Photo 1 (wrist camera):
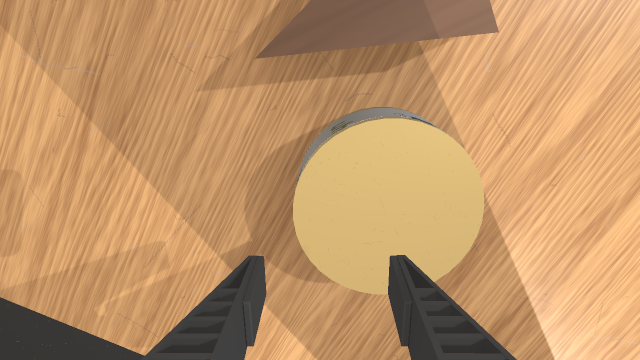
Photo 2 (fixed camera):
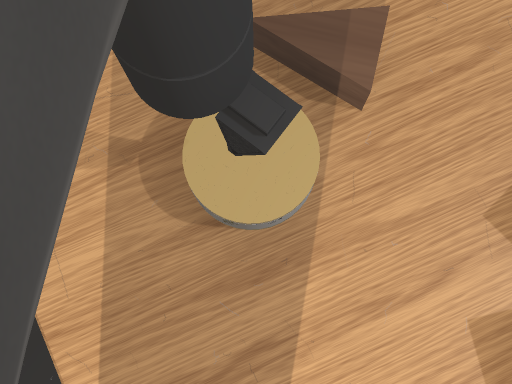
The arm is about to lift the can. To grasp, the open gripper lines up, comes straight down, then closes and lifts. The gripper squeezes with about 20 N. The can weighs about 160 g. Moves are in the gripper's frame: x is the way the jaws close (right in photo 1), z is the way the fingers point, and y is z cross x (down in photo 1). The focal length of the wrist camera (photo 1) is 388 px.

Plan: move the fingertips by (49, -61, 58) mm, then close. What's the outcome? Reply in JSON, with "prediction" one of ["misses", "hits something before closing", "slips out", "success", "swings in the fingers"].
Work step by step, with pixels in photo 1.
Open fingertips: (388, 80) and (486, 79)
Their height above the table: 19 mm
Way in: clear.
Between the pads: nothing. They close 6 mm to the side of it.
Answer: {"prediction": "misses"}
